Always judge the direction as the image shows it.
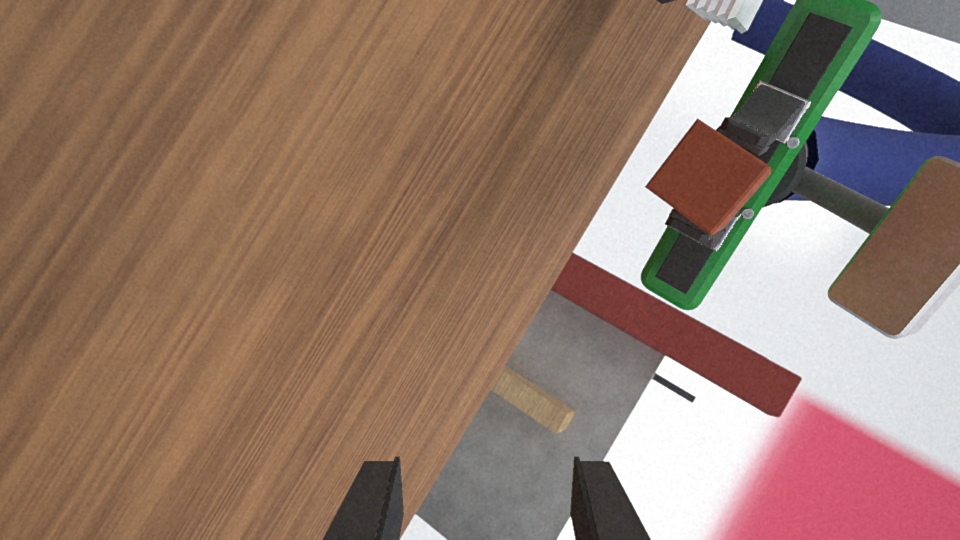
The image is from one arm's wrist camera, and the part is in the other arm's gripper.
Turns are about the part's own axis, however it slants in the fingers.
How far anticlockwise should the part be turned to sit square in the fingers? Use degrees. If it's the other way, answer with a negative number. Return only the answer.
+8.5
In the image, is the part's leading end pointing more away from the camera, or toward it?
toward
